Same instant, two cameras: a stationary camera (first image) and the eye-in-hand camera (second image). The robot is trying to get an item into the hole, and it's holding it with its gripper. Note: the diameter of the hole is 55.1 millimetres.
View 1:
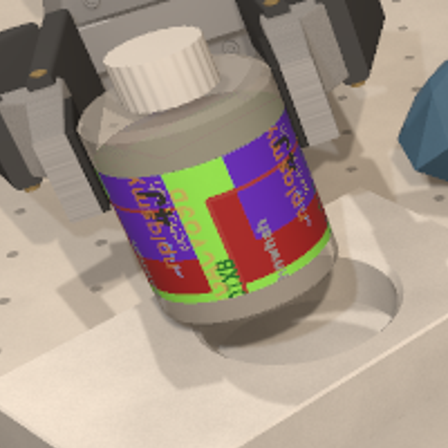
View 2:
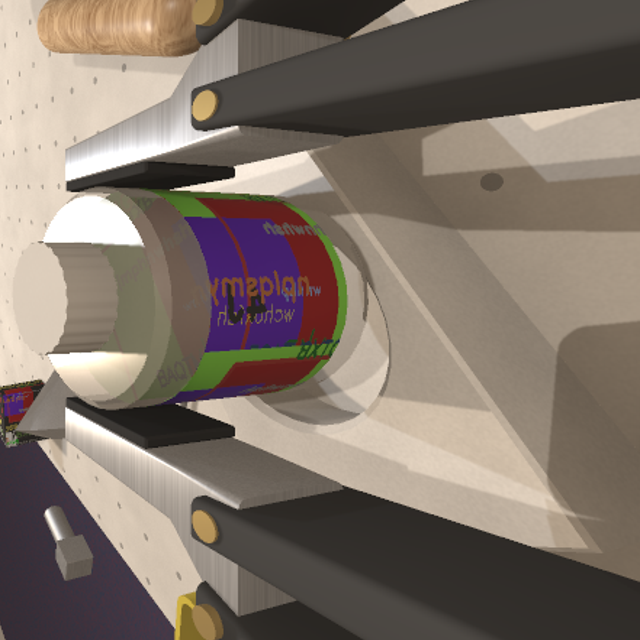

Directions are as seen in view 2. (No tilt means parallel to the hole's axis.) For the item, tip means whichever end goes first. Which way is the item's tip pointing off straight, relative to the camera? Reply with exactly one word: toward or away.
away
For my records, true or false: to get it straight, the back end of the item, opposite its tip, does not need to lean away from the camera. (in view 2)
False
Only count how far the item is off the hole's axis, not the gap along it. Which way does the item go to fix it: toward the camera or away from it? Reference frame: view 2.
Away from the camera, 7.3 mm.
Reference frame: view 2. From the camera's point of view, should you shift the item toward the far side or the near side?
The far side
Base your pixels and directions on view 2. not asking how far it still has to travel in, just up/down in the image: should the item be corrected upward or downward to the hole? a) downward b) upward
a
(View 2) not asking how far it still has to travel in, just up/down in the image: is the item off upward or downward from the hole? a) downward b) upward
b
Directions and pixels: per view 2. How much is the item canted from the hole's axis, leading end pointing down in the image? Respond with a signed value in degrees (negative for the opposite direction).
6
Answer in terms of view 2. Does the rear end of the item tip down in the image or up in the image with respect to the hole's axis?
up
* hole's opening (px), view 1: (298, 302)
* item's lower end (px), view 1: (252, 280)
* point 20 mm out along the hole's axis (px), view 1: (283, 240)
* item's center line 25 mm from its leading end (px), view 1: (217, 199)
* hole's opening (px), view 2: (276, 324)
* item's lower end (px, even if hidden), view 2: (265, 291)
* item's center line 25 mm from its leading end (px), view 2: (189, 293)
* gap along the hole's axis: 6.8 mm
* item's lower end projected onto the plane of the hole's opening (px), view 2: (287, 288)
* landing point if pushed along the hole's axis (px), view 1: (257, 301)
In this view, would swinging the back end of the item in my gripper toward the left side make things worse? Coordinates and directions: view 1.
Yes
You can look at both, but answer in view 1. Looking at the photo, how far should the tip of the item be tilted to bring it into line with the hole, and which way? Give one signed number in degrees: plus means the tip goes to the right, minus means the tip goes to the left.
-8°
